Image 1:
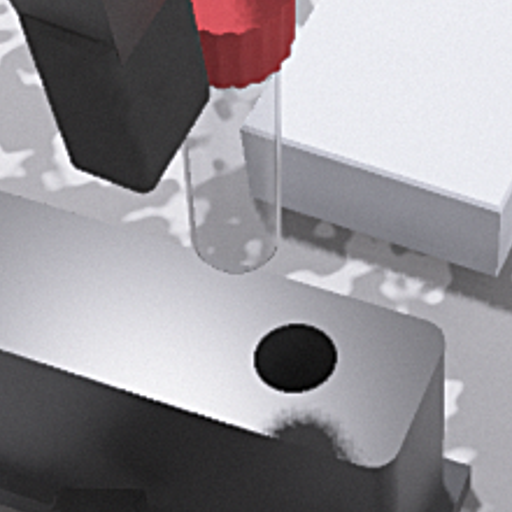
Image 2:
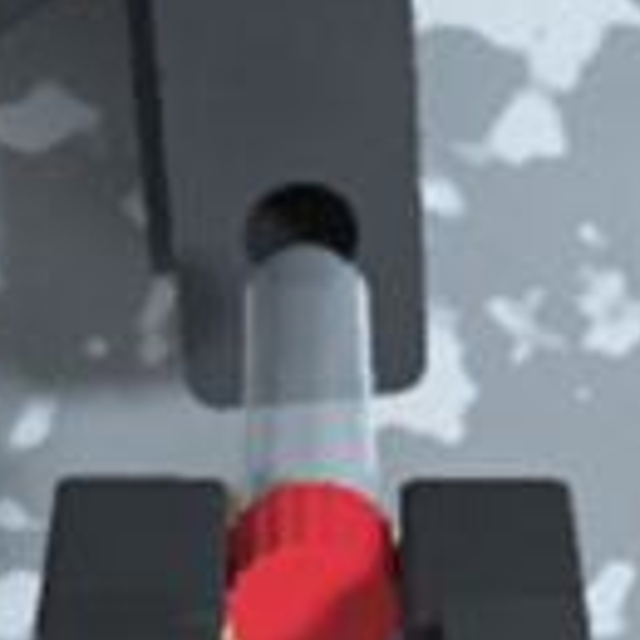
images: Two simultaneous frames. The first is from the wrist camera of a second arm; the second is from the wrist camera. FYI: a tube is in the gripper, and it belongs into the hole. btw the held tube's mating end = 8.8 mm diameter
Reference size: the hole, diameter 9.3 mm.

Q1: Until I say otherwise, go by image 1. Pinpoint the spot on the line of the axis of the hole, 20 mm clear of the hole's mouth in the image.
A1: [278, 244]
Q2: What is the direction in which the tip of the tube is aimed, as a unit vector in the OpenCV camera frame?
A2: [-0.10, 0.37, 0.92]
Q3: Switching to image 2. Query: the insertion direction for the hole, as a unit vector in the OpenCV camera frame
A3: [-0.10, -0.47, 0.88]
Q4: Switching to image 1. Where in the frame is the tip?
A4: [235, 238]
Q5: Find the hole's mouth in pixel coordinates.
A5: [295, 357]
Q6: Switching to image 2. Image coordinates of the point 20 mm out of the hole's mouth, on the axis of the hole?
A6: [322, 342]
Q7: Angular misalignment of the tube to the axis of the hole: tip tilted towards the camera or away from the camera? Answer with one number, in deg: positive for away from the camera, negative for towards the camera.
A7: -6.9
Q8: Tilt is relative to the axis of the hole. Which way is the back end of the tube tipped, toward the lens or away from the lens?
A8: Away from the lens
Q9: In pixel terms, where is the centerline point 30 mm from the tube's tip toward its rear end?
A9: [311, 542]
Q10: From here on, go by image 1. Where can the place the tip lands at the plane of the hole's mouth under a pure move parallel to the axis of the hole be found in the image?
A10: [257, 354]
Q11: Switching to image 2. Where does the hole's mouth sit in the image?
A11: [301, 235]
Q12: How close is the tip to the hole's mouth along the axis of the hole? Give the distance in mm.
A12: 20.3 mm
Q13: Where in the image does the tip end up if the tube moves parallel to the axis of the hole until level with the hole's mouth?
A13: [285, 188]
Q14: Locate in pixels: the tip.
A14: [305, 294]
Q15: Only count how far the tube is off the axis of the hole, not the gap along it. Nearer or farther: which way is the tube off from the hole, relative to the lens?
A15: Nearer
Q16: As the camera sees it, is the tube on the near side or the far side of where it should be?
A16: the near side
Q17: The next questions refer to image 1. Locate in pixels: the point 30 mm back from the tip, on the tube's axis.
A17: [226, 38]
